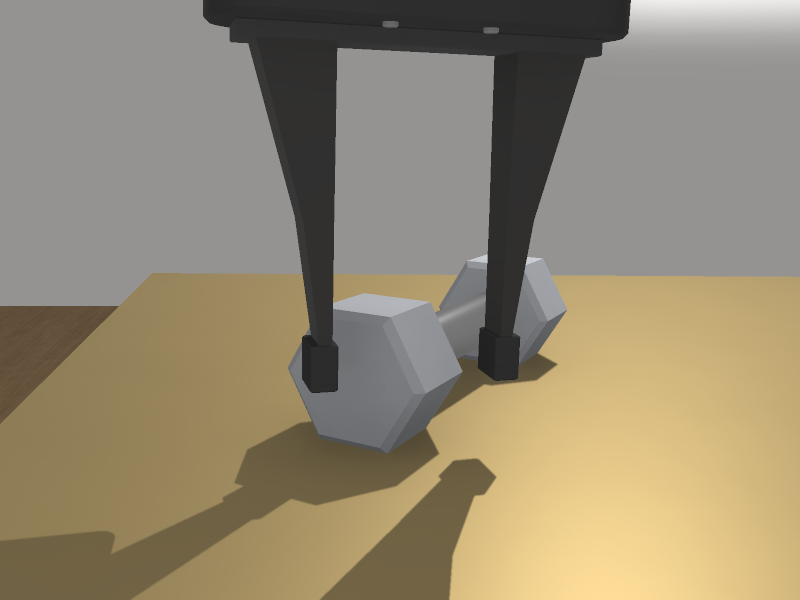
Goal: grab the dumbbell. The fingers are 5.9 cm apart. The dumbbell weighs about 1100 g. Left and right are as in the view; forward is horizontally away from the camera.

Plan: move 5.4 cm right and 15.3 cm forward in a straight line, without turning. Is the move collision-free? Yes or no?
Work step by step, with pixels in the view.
Path of the gripper's tip: (411, 379) to (505, 299)
Height above the table: 2.9 cm to 2.9 cm
After 0.7 cm, a finger hits the dumbbell at (335, 330).
Answer: No
